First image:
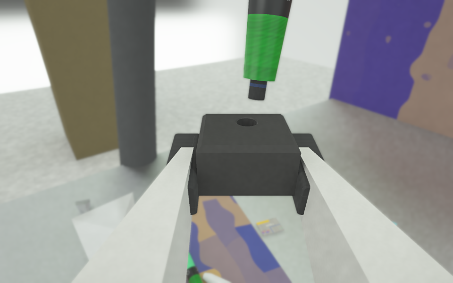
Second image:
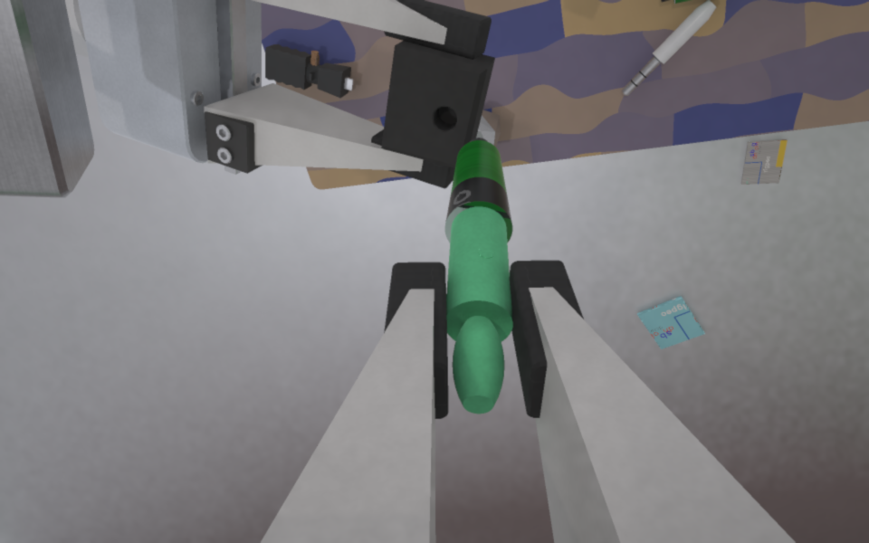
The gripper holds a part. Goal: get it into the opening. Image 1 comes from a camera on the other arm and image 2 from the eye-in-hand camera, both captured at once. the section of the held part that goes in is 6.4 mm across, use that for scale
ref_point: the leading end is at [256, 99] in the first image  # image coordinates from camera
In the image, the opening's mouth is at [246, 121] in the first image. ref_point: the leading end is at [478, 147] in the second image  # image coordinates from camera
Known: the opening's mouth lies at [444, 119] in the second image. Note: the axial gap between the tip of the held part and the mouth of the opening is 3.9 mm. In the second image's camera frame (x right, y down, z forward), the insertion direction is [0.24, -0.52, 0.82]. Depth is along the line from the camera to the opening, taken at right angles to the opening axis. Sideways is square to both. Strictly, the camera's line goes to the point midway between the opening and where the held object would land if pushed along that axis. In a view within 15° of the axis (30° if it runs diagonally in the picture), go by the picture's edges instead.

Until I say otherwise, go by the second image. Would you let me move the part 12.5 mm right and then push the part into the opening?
Not yet. That move goes the wrong way. Swing the part's tail end 12° left and 2° towards the camera, pivoting on its leading end. Shift the part 12.5 mm left. Then guide it straight in.
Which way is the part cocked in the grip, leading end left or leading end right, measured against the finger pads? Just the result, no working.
Right
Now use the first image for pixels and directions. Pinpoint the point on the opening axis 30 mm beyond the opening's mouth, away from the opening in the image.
[250, 28]
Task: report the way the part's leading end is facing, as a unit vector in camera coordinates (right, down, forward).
[-0.11, 0.95, 0.30]
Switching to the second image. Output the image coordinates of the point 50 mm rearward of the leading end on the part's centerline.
[478, 257]
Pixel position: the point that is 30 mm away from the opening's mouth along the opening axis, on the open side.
[418, 154]
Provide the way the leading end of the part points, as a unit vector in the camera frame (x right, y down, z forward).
[0.07, -0.64, 0.76]
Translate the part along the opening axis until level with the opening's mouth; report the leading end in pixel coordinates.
[480, 143]
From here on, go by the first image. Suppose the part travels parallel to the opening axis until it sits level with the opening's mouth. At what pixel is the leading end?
[255, 108]
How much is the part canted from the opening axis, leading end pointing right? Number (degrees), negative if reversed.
-5
